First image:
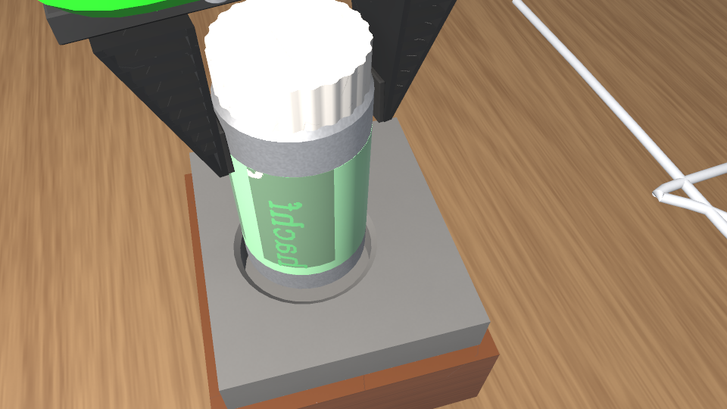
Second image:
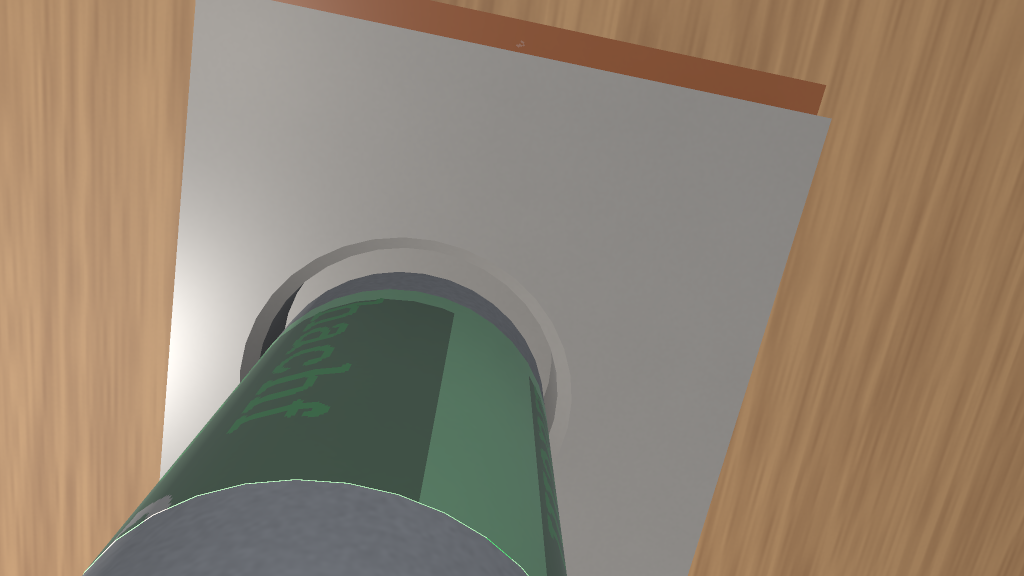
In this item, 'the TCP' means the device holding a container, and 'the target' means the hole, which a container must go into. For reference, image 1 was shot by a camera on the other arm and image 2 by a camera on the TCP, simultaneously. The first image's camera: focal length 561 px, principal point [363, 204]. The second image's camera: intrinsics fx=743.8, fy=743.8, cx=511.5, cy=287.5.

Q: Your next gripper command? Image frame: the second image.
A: It's lined up and straight, so slide it straight in.

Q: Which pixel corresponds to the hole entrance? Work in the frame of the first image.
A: [306, 240]

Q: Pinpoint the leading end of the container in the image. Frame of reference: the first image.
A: [306, 240]

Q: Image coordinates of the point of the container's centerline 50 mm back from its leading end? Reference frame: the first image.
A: [297, 138]

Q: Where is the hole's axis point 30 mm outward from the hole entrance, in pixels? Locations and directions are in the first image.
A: [301, 184]

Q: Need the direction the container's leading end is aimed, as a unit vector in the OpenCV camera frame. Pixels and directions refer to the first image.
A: [-0.03, 0.62, 0.78]

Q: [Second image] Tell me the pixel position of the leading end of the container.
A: [406, 399]

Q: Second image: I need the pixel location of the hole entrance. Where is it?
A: [406, 399]

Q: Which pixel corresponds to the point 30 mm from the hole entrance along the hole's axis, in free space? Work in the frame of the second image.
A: [374, 513]

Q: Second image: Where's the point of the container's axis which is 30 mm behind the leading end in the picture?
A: [374, 514]

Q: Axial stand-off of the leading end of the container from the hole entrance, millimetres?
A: 0 mm

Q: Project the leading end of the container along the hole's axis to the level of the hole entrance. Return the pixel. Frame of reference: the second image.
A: [406, 399]

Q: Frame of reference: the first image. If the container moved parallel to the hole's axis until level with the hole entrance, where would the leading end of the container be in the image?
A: [306, 240]
